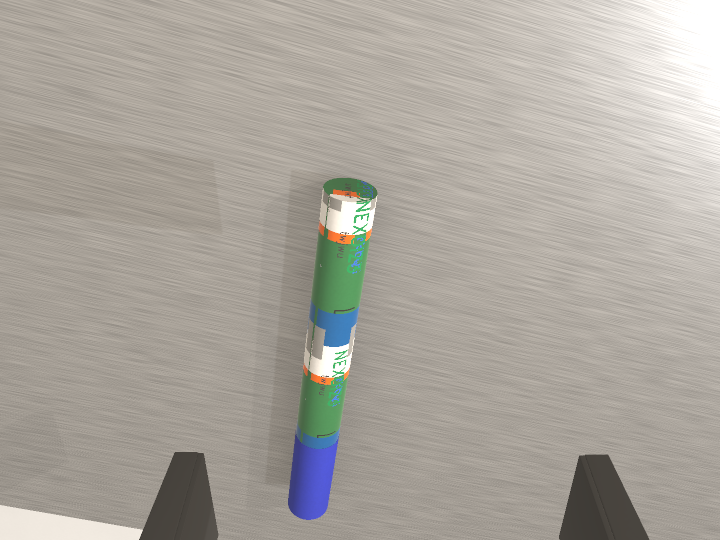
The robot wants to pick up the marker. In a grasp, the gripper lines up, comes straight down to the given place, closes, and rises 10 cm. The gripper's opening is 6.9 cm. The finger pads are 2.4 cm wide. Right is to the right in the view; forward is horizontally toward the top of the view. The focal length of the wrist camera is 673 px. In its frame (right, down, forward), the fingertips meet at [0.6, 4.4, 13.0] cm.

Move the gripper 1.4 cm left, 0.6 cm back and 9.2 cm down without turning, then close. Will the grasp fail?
No
